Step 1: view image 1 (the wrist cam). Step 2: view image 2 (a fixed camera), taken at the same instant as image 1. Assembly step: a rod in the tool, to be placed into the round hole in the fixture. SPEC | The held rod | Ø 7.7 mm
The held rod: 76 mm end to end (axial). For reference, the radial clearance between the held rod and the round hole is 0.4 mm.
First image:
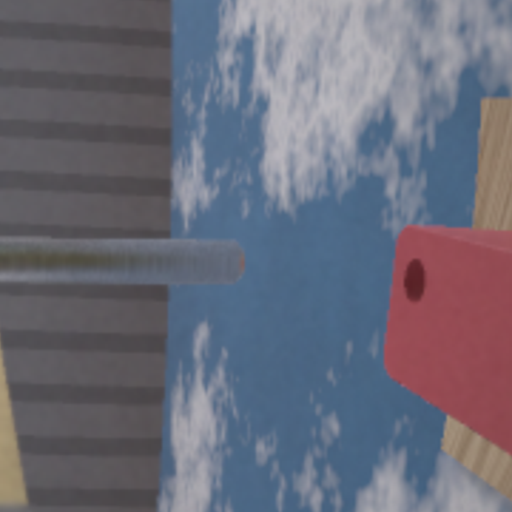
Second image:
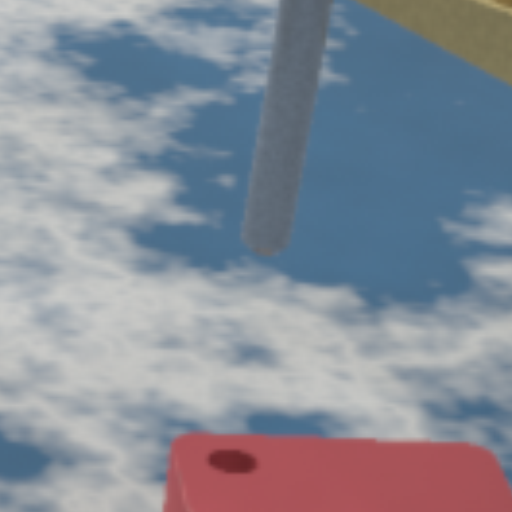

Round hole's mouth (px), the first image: (414, 280)
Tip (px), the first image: (240, 262)
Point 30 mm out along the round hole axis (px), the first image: (268, 275)
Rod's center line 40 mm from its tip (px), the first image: (11, 260)
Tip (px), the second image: (263, 247)
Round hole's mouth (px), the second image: (232, 461)
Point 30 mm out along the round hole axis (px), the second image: (256, 289)
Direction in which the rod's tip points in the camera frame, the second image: [-0.12, 0.77, 0.63]
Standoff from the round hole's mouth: 35.8 mm
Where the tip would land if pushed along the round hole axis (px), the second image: (235, 454)
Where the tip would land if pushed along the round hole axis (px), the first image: (418, 268)
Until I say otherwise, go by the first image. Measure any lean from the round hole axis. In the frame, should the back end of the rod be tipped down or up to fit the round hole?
up
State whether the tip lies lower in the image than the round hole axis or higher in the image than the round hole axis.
Higher
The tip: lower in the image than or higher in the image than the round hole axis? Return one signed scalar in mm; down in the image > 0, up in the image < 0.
-2.3
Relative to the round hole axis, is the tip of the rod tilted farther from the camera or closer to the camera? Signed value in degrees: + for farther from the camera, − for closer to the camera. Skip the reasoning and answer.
+1
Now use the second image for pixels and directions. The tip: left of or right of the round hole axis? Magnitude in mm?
Right, 0.3 mm
